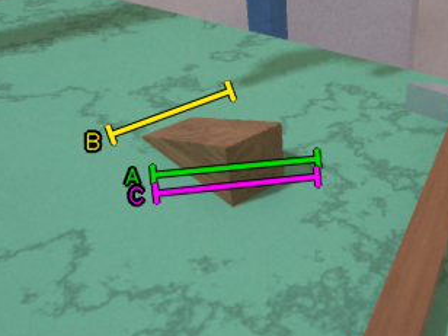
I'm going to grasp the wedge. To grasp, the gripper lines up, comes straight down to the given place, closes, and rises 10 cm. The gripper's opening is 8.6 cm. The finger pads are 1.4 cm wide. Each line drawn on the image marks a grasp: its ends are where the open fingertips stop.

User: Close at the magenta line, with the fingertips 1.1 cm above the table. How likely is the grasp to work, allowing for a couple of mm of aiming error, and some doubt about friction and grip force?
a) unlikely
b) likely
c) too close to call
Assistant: a
